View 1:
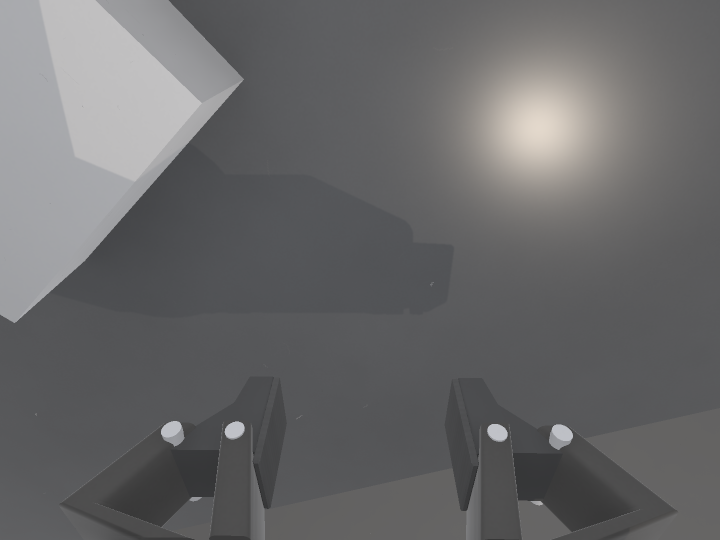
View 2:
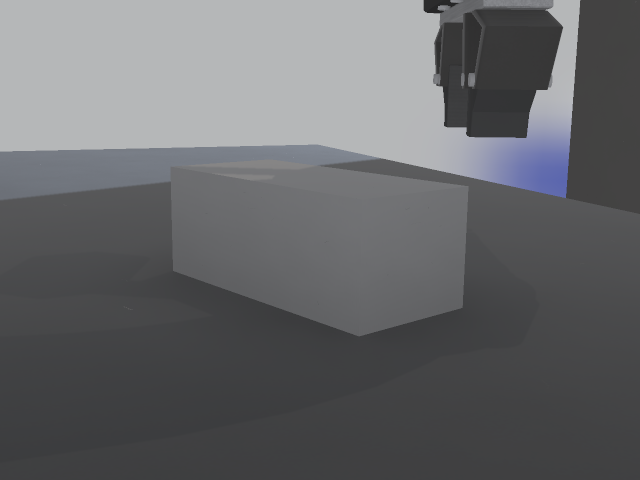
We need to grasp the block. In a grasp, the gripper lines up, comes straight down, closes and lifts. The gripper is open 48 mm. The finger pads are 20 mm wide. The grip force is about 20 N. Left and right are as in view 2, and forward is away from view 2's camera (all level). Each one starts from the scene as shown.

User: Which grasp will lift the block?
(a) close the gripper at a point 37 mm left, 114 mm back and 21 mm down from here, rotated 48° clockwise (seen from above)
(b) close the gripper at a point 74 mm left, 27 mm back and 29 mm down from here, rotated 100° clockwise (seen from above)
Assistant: (a)

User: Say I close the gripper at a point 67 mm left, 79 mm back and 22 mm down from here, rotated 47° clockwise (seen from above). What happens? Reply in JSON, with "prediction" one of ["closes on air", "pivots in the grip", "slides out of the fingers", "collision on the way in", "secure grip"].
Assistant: {"prediction": "secure grip"}

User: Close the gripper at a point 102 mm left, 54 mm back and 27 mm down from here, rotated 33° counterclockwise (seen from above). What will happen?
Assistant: A finger hits the block on the way in.

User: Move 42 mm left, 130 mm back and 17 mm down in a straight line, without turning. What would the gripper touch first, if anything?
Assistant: The block

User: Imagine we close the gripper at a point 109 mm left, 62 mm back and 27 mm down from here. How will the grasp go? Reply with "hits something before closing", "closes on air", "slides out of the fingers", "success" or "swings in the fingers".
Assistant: slides out of the fingers

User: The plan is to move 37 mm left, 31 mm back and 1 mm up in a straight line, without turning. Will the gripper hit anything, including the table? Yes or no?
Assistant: No
